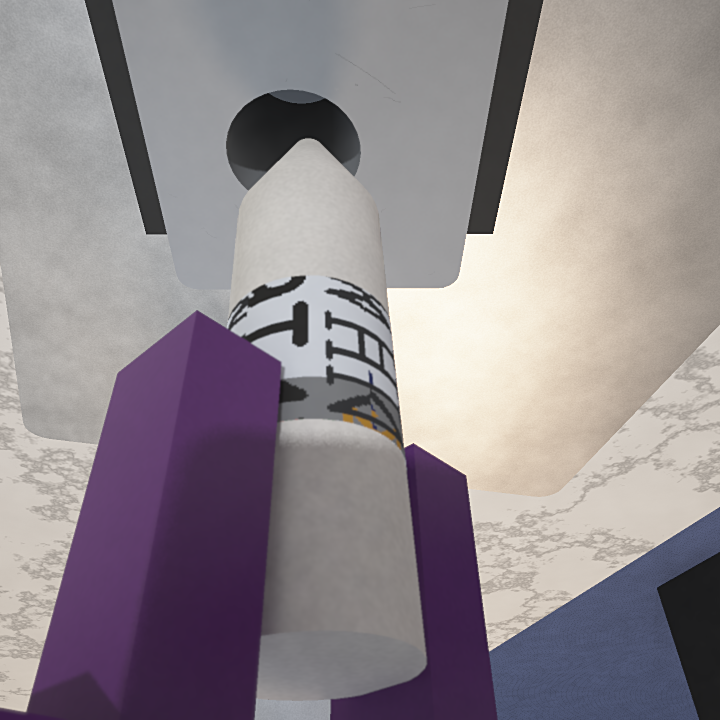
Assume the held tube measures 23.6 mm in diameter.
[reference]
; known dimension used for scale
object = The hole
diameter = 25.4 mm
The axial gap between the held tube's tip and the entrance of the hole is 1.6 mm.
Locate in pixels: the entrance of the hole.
(293, 153)
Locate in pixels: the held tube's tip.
(308, 152)
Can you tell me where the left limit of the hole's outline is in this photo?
(226, 148)
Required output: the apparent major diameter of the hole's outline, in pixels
135 px
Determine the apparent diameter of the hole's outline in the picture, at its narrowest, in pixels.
117 px
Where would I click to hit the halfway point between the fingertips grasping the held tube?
(310, 429)
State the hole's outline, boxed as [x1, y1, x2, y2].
[226, 90, 360, 207]
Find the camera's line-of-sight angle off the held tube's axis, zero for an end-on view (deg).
34°
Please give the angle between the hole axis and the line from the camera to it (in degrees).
33°
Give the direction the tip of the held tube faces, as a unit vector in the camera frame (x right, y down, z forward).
[-0.05, -0.77, 0.64]
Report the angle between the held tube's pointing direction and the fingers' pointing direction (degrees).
2°
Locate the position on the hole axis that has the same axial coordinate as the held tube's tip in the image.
(293, 157)
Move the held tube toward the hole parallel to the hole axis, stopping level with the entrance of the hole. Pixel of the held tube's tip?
(308, 147)
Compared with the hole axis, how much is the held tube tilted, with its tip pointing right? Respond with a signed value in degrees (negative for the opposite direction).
-1
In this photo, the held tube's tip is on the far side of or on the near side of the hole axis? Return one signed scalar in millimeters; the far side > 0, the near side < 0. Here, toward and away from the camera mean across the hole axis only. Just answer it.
-1
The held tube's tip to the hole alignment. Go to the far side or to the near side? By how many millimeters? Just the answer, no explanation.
far side, 1 mm
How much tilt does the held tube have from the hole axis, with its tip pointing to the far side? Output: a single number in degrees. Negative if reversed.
-1
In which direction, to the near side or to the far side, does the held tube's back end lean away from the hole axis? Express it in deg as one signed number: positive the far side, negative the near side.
1
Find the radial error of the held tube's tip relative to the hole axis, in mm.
3 mm
